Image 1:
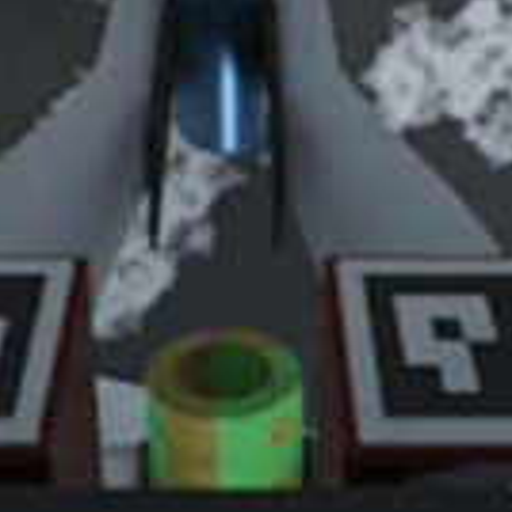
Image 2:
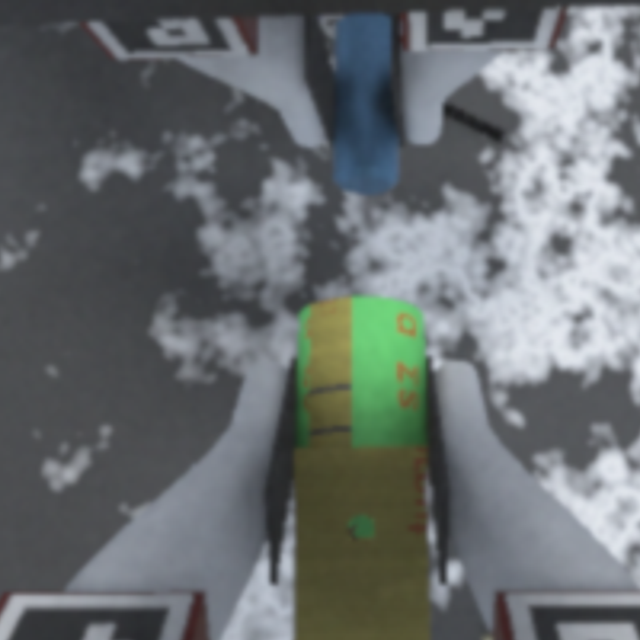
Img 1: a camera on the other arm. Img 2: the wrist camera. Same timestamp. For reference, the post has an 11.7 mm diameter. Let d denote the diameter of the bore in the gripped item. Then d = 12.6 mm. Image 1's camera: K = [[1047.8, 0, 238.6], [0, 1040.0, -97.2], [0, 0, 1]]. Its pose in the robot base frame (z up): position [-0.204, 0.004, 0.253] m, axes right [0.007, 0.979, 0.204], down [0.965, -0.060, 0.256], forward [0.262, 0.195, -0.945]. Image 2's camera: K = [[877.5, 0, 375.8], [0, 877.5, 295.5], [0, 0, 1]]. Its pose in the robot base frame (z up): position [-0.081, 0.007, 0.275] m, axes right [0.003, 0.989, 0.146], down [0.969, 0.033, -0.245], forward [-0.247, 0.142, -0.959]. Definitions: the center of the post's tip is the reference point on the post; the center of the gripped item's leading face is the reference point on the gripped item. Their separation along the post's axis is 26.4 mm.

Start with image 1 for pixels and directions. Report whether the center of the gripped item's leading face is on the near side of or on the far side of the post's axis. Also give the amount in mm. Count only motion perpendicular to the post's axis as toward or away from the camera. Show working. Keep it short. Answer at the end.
Image 1: leading end at (223, 370), post at (221, 138)
Image 2: leading end at (361, 317), post at (366, 186)
Let g be the gap along the axis, d the offset away from image 1's camera, and s the offset to the right in image 1
s ≈ -0.2 mm
In image 1 it looks 28.9 mm out along the axis: 0.88 g - 0.47 d = 28.9
In image 2 it looks 20.3 mm out along the axis: 0.93 g + 0.36 d - 0.02 s = 20.3
Solving: g = 26.5 mm, d = -12.0 mm
=> Near side, 12.0 mm
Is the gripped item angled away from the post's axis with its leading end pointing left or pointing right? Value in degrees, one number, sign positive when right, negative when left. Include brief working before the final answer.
Leading end at (223, 370)
10 mm back along its center line: (225, 441)
If it were straight, that would be at (224, 435)
The difference has a component of 0.9 px right
At about 7.77 px/mm, that's 0.9 / 7.77 = 0.1 mm
Its back end leans asin(0.1 / 10) = 1° that way, so its leading end points left
=> -1
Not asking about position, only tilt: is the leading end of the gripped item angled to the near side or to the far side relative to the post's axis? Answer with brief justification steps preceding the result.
Leading end at (223, 370)
10 mm back along its center line: (225, 441)
If it were straight, that would be at (224, 435)
The difference has a component of 6.8 px to the near side
At about 5.88 px/mm, that's 6.8 / 5.88 = 1.2 mm
Its back end leans asin(1.2 / 10) = 7° that way, so its leading end points to the far side
=> Far side
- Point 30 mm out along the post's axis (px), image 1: (224, 332)
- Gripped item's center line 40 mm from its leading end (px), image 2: (362, 586)
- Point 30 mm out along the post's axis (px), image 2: (366, 353)
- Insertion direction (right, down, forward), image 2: [0.00, -0.97, 0.24]
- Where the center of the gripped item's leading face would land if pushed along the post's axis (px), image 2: (361, 159)
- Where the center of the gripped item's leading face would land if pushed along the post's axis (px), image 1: (220, 185)
